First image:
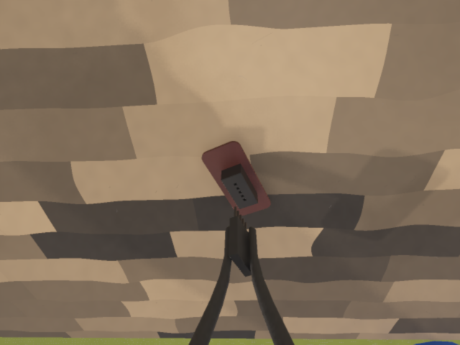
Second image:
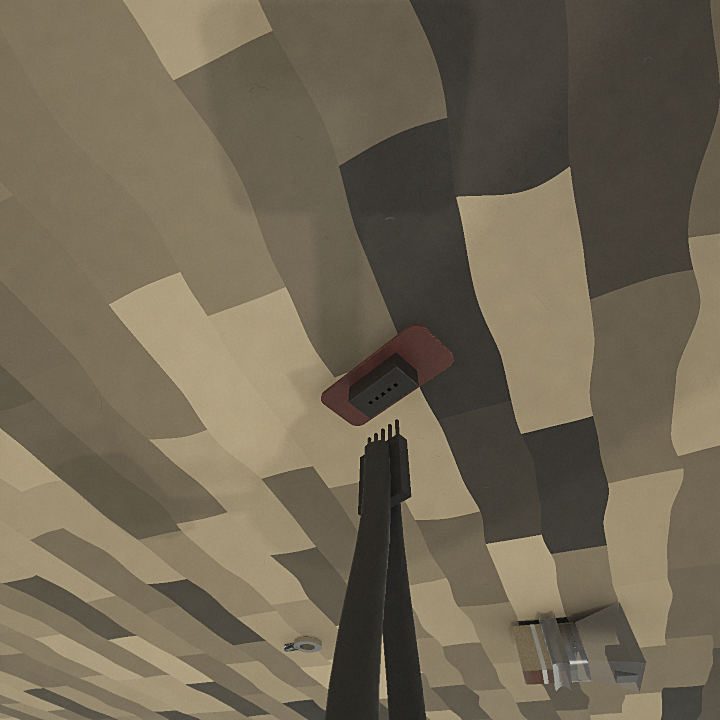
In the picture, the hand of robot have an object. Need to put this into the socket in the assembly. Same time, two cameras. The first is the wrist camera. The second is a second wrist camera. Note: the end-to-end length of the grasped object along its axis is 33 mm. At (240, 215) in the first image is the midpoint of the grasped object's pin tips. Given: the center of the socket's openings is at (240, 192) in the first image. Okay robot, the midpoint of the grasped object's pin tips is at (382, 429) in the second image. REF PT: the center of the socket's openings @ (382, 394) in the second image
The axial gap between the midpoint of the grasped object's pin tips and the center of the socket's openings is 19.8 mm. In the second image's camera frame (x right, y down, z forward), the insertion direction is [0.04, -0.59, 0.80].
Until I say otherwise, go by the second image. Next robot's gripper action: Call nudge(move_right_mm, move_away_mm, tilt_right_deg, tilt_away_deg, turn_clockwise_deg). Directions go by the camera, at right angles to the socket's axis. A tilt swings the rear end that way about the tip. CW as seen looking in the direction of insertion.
nudge(0.2, 0.0, 0, 0, 0)
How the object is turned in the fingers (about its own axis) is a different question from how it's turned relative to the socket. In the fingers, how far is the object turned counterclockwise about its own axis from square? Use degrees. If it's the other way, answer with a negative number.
27
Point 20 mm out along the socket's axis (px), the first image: (240, 215)
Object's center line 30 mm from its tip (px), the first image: (241, 260)
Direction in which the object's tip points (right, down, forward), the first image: [0.03, -0.59, 0.80]
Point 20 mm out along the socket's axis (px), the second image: (383, 429)
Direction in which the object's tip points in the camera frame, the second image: [0.03, -0.59, 0.80]
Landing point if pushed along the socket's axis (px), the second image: (382, 394)
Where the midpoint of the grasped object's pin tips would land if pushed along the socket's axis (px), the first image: (240, 192)
